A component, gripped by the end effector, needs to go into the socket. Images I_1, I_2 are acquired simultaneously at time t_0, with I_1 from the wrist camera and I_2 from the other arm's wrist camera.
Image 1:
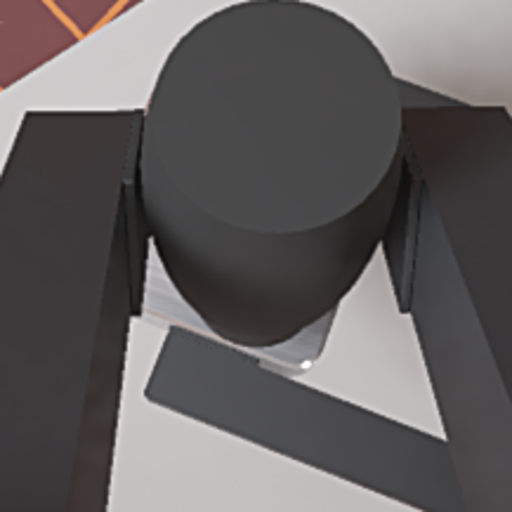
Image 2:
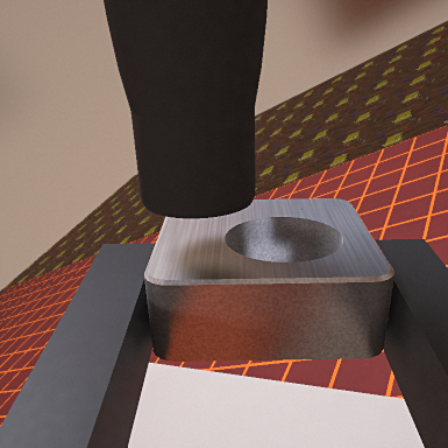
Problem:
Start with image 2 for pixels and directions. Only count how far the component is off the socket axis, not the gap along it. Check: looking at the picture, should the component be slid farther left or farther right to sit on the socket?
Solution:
Farther right
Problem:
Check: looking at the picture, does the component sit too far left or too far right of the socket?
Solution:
Too far left
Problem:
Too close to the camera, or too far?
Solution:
Too close.
